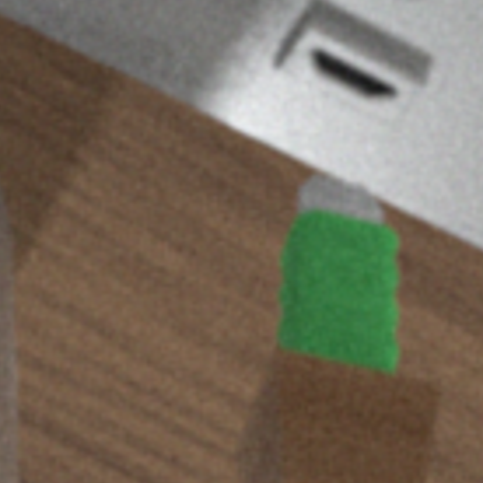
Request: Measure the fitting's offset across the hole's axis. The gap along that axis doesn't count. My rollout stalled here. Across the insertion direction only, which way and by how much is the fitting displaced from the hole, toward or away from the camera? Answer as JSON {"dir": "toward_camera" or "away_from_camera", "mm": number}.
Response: {"dir": "away_from_camera", "mm": 4}
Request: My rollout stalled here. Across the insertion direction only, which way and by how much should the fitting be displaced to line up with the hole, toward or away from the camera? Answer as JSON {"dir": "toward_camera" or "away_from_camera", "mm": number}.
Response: {"dir": "toward_camera", "mm": 4}
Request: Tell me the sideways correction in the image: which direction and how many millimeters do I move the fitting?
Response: Right, 1 mm
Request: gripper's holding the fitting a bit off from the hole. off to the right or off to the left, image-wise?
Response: to the left
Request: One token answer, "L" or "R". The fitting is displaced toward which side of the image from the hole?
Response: L
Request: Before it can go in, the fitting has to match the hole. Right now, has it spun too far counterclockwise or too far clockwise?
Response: counterclockwise
